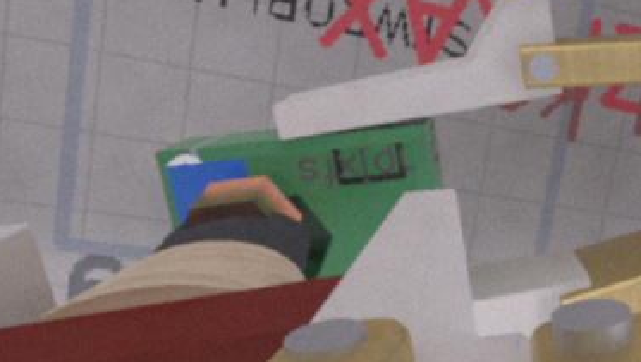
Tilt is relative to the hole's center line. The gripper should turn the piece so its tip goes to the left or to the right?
So the tip goes to the right.
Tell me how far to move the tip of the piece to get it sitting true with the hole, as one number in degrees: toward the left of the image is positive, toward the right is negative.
-8.8°
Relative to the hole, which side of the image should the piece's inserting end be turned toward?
Right
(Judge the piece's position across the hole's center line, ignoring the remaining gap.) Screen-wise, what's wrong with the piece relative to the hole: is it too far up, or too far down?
It's too far up on the screen.
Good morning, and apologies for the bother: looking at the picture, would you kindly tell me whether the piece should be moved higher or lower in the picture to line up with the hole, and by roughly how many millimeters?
Lower, by 4.5 mm
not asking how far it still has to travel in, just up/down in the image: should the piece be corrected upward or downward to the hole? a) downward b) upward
a
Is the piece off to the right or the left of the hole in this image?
The left
